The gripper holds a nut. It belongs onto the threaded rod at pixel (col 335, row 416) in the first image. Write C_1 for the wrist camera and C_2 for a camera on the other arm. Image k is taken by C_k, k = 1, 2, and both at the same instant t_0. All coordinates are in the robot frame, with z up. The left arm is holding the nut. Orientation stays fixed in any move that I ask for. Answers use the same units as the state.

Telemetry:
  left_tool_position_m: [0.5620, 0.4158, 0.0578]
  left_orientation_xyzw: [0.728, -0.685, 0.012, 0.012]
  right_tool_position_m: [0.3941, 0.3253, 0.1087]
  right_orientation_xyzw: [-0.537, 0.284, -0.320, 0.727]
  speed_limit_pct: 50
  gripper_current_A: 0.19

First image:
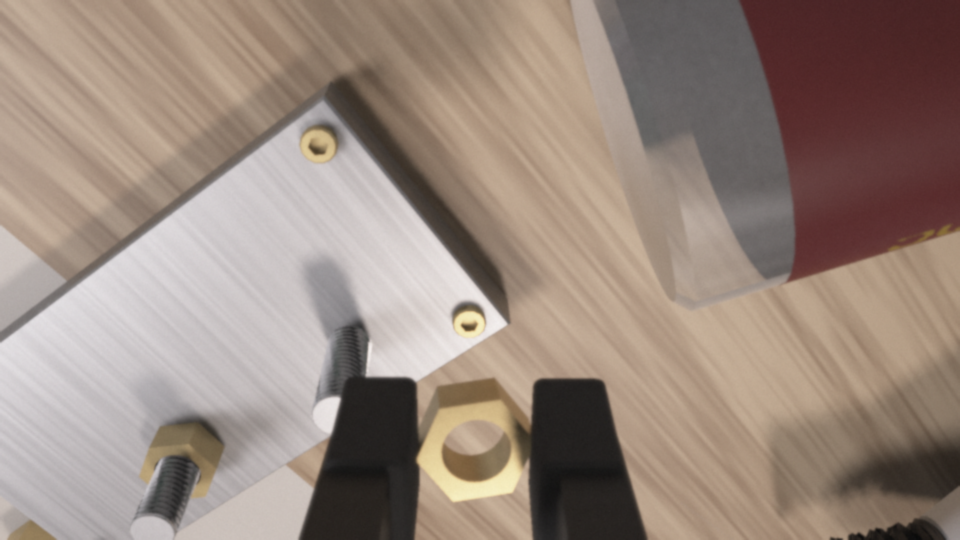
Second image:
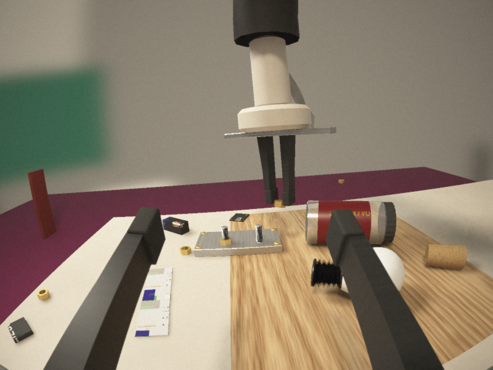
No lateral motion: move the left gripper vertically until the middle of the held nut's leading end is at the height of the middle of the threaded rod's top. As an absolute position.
[0.5620, 0.4158, 0.0361]
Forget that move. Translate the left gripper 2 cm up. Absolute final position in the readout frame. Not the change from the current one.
[0.5620, 0.4158, 0.0778]
